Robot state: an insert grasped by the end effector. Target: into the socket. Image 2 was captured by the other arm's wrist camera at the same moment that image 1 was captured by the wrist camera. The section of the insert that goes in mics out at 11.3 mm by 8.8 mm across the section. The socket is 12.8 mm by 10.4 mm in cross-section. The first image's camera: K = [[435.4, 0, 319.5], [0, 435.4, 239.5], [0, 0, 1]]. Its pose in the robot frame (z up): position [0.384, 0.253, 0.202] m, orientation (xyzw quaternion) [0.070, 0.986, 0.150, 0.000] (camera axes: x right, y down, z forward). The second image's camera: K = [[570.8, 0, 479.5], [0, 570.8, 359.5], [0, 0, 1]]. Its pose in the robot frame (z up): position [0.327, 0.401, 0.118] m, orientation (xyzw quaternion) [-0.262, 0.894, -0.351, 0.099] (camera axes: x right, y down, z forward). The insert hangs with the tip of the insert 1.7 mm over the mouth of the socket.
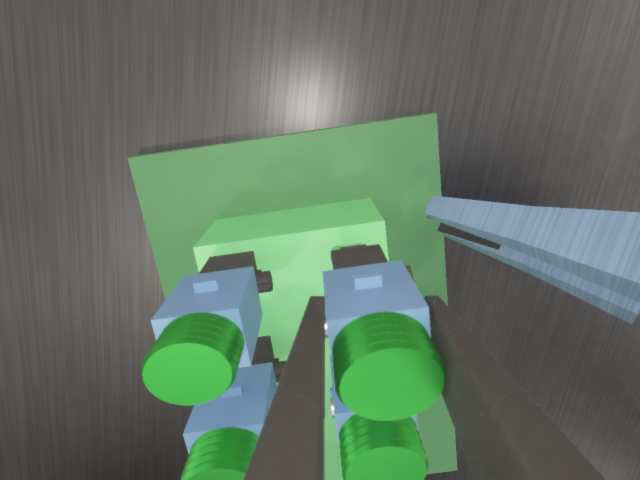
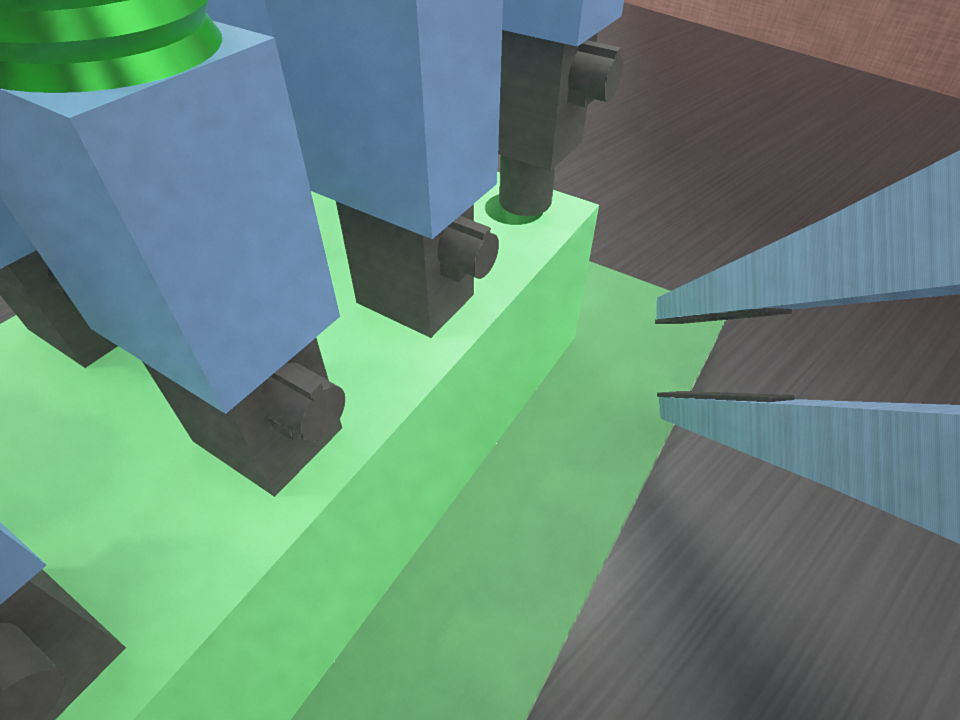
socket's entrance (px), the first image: (347, 254)
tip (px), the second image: (525, 202)
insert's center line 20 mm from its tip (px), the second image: (532, 107)
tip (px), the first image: (353, 253)
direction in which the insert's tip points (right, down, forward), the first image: [-0.02, -0.30, 0.96]
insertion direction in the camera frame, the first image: [-0.02, -0.30, 0.96]
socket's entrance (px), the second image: (514, 207)
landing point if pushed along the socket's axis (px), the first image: (353, 251)
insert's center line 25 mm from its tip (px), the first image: (361, 279)
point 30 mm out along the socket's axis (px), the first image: (355, 287)
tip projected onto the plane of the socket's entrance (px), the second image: (524, 209)
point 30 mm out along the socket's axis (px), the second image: (522, 58)

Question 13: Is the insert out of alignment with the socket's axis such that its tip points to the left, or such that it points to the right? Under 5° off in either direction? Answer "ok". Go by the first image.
ok
